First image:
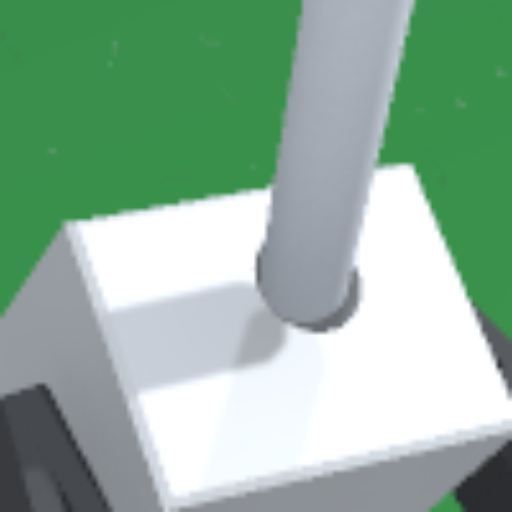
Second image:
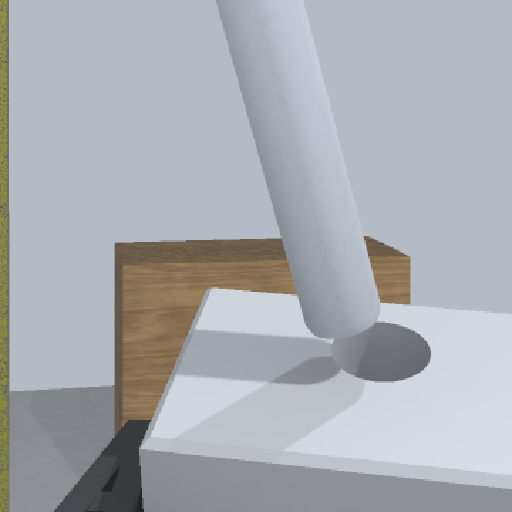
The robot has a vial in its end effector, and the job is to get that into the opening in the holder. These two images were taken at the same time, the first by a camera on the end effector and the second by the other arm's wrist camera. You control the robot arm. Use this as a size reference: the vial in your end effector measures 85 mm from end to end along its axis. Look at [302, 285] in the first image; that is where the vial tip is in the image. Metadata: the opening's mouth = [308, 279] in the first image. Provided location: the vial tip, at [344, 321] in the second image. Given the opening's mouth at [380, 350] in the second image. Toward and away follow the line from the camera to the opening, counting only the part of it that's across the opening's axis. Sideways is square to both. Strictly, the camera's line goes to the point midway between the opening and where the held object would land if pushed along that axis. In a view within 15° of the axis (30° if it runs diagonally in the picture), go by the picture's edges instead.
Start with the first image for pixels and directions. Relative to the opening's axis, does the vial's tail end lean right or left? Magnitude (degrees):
Left, 13 degrees
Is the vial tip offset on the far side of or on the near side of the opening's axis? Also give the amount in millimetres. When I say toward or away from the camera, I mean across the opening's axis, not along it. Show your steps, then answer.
The first image: tip at [302, 285], opening at [308, 279]
The second image: tip at [344, 321], opening at [380, 350]
Let g be the gap along the axis, d the offset away from the first image's camera, and s the offset to the right in the first image
s ≈ 0.0 mm
In the first image it looks -0.8 mm out along the axis: 0.57 g + 0.82 d = -0.8
In the second image it looks 2.8 mm out along the axis: 0.81 g + 0.28 d - 0.51 s = 2.8
Solving: g = 5.0 mm, d = -4.4 mm
Answer: Near side, 4.4 mm
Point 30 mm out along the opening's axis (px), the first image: [441, 126]
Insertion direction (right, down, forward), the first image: [-0.29, 0.55, 0.78]
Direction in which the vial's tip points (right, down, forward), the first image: [-0.01, 0.58, 0.81]
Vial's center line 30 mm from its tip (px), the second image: [271, 46]
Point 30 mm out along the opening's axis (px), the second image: [391, 92]
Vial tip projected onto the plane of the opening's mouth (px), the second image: [343, 360]
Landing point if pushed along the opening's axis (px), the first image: [282, 308]
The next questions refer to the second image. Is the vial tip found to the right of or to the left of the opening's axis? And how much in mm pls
Left, 3.9 mm
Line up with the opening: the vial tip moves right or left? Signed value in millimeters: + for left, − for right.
-3.9
